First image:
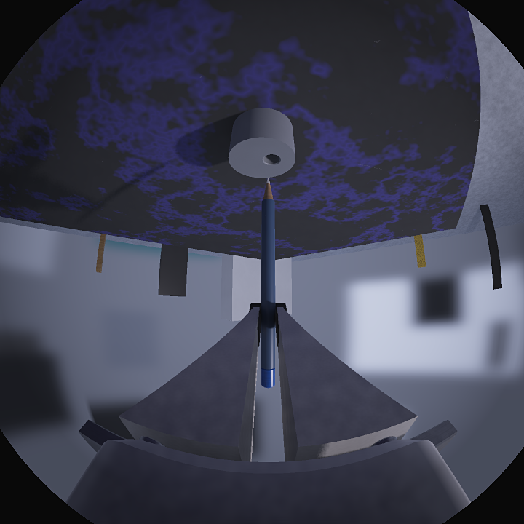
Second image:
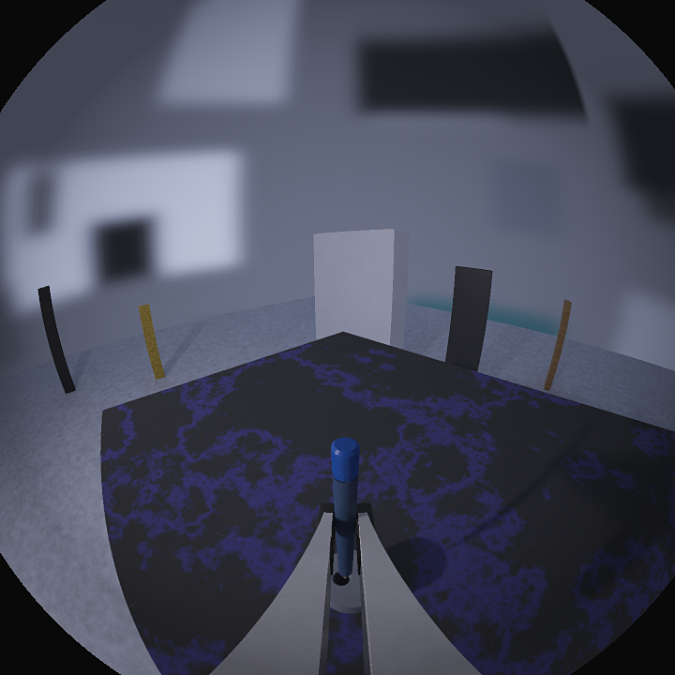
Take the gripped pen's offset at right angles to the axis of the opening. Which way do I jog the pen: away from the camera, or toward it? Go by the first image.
away
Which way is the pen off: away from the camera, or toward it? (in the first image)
toward
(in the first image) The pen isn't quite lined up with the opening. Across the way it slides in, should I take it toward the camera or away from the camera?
away
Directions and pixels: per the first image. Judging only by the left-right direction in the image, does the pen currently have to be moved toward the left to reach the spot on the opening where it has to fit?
No
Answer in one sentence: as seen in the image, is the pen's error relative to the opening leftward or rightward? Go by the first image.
Its error is leftward.
